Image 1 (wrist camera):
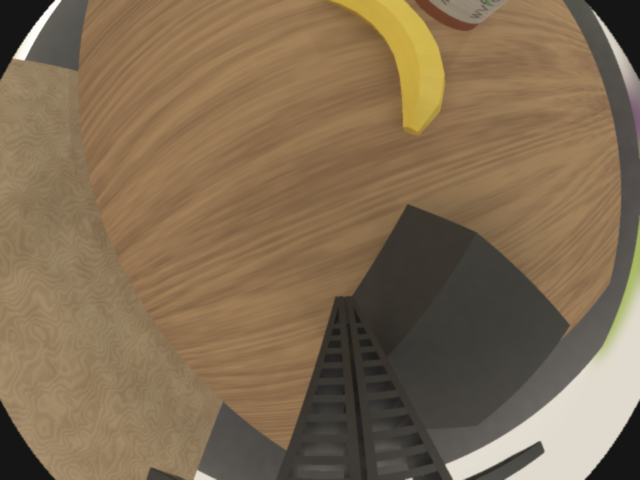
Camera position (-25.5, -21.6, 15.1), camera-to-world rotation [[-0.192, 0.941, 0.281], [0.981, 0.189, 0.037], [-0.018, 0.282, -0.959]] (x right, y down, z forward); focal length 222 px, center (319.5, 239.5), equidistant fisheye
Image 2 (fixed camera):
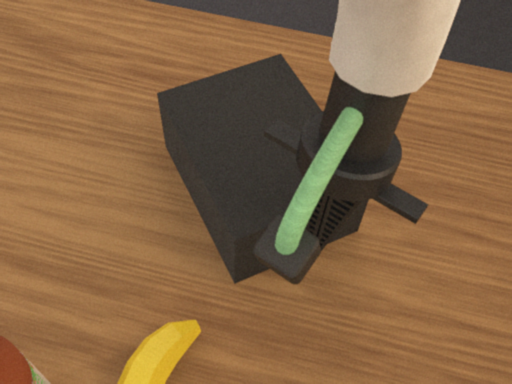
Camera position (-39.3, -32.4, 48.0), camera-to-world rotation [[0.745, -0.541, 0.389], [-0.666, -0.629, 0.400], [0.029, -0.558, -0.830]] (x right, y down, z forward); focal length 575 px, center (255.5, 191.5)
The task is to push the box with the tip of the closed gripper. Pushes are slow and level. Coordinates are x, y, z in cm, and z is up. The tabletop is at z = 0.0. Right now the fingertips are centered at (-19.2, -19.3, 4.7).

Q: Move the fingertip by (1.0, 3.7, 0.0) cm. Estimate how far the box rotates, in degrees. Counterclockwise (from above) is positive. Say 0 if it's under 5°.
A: 0

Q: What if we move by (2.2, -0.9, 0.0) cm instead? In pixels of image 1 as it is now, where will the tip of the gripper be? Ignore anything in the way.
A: (320, 330)

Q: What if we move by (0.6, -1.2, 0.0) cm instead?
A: (320, 307)

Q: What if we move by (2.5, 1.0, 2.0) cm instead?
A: (352, 361)

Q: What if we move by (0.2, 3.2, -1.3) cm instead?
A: (389, 301)

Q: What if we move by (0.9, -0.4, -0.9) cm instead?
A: (332, 305)
